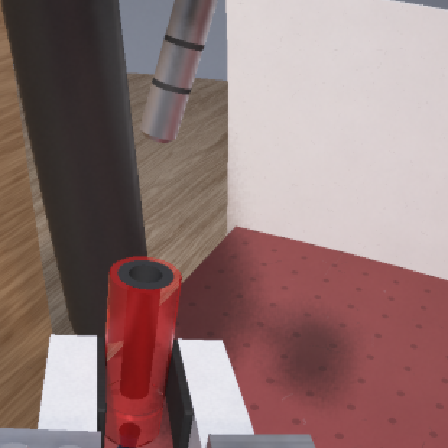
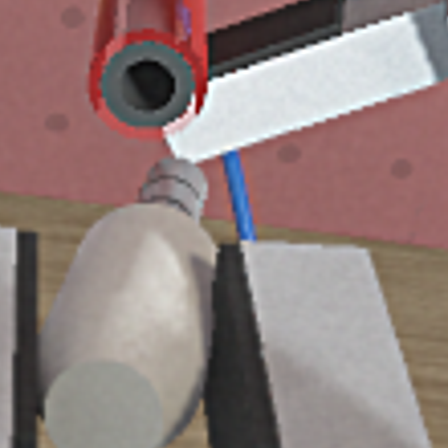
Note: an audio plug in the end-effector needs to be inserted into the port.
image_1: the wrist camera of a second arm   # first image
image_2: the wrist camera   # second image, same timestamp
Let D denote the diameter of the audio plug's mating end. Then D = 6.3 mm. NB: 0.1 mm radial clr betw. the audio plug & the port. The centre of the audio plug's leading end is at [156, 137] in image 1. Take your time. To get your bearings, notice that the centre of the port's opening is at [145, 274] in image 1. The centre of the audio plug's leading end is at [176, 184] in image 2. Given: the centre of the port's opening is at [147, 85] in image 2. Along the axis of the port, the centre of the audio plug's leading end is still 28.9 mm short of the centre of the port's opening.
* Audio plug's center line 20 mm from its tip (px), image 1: [189, 24]
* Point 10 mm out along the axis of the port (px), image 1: [149, 228]
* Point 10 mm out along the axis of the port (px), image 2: [145, 119]
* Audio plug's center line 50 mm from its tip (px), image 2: [122, 357]
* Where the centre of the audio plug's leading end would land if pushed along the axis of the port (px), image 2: [178, 78]
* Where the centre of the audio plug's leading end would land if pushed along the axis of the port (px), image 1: [143, 284]
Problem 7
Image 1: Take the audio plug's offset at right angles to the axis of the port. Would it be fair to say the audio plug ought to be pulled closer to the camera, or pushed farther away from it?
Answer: pushed
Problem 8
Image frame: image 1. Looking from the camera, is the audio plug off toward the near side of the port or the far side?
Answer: Near side
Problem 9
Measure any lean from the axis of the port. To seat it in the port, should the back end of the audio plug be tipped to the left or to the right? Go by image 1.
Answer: left
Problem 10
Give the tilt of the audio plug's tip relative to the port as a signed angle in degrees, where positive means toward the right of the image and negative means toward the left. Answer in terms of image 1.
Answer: -11°
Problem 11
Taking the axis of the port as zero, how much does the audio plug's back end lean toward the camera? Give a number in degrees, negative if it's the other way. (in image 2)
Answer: 10
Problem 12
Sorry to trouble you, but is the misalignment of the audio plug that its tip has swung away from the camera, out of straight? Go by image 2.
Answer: Yes
